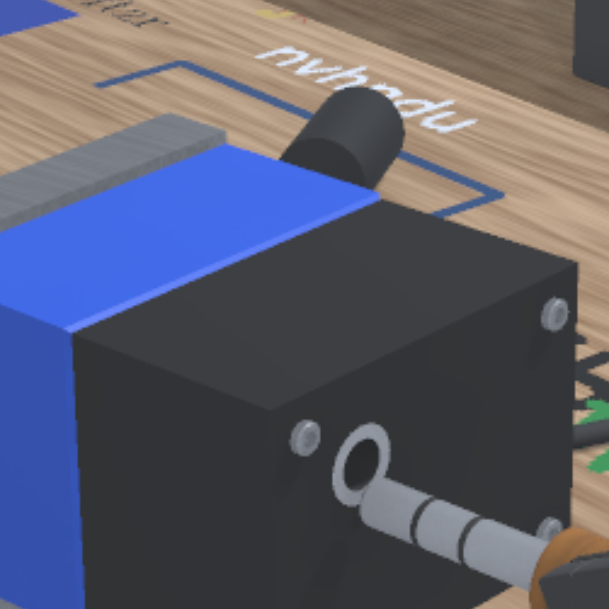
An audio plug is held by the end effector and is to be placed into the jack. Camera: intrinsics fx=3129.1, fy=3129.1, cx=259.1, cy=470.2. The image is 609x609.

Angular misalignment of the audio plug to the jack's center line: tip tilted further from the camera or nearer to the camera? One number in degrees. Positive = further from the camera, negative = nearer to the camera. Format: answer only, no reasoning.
0
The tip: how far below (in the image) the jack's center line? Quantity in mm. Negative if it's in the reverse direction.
3.6
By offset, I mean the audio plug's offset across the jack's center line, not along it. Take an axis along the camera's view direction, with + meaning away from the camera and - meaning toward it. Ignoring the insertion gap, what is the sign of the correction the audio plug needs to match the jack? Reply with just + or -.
-
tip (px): [371, 499]
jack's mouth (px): [361, 464]
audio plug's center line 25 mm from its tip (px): [528, 563]
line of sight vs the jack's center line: 54°
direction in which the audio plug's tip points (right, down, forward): [-0.73, -0.30, 0.62]
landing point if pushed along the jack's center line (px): [361, 495]
